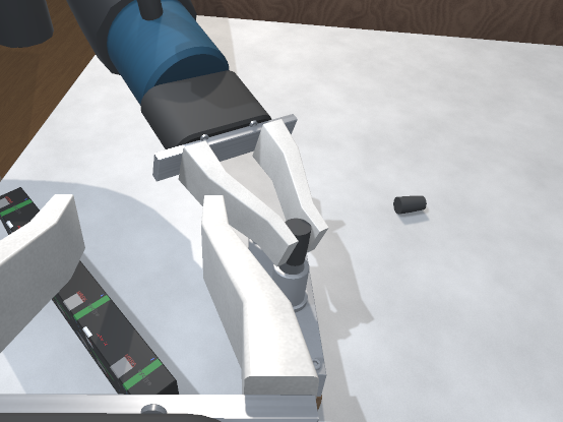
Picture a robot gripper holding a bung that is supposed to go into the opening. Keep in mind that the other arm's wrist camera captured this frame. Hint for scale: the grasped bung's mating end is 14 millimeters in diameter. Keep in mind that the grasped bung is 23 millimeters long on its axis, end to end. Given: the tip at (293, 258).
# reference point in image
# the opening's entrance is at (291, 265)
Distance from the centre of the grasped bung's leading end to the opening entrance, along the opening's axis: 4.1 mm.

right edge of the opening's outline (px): (304, 267)
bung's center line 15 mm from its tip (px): (296, 237)
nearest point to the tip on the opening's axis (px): (292, 260)
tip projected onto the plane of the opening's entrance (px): (293, 264)

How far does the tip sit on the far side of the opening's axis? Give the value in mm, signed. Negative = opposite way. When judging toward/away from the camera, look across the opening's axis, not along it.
+1.1

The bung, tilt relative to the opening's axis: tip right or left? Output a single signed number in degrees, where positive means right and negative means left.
+2

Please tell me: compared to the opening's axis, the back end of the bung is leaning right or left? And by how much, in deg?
2° left
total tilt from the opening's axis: 2°
